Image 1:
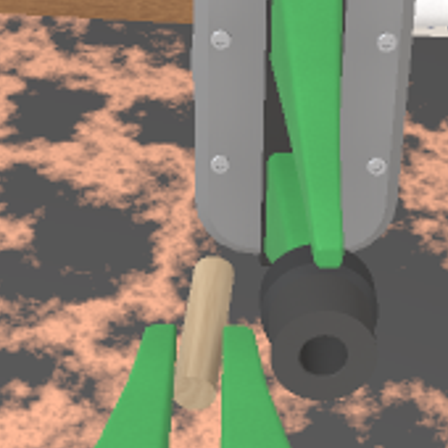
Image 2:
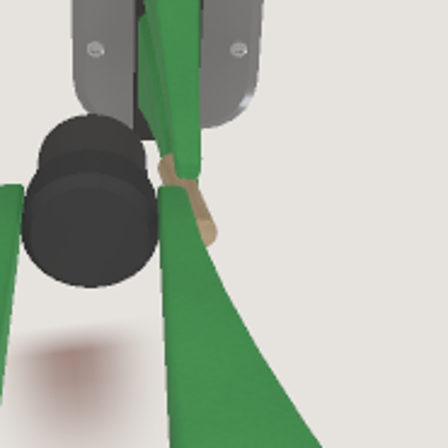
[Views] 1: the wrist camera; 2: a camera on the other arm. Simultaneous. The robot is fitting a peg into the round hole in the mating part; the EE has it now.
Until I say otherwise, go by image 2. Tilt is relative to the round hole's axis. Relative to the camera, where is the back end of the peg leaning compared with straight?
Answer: Away from the camera

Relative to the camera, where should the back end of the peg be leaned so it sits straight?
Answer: Toward the camera

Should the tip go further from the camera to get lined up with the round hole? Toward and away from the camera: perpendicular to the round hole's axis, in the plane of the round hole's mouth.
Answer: no

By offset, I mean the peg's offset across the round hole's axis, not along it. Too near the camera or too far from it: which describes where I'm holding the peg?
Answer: Too far from it.

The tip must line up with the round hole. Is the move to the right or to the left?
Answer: left

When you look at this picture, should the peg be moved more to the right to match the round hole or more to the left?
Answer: left

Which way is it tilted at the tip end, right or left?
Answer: right

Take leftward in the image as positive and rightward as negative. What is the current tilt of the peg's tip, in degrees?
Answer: -8°

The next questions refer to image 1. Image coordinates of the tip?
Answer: (214, 272)

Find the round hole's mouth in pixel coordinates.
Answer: (323, 357)

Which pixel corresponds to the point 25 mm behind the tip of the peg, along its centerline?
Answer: (197, 372)

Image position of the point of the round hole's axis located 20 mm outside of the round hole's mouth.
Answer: (330, 422)

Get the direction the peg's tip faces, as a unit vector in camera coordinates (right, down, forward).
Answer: [0.08, -0.65, 0.75]

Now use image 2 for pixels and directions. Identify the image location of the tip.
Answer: (200, 234)

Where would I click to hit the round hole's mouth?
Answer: (92, 162)

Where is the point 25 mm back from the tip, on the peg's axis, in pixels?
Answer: (176, 177)

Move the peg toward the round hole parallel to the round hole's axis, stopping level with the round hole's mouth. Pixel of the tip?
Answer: (202, 253)

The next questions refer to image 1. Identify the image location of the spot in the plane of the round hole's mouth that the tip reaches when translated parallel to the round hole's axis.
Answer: (214, 254)

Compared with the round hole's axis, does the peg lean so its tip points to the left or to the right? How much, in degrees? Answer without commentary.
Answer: right, 5 degrees

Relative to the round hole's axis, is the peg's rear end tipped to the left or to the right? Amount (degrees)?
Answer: left, 5 degrees
